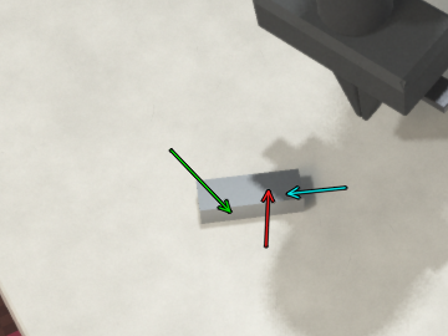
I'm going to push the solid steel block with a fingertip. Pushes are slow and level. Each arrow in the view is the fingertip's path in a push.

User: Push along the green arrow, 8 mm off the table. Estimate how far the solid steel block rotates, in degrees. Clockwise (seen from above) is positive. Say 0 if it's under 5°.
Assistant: -37
